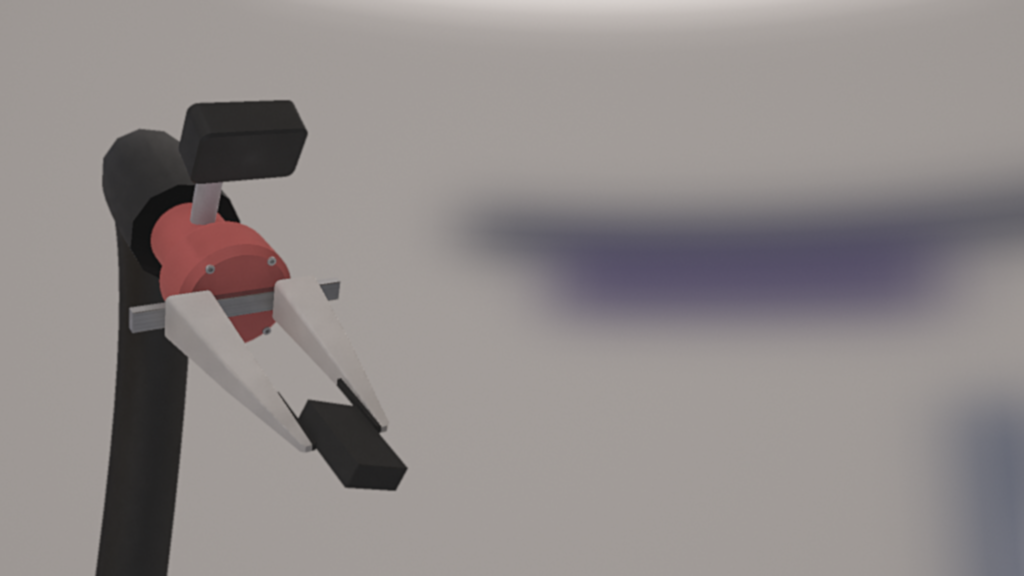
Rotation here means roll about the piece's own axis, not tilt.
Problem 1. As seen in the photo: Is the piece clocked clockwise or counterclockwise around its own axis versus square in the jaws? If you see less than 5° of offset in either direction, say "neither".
Clockwise
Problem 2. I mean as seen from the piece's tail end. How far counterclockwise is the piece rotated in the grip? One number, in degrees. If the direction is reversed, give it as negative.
23
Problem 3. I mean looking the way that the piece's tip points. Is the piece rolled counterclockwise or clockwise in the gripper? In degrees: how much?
23° counterclockwise
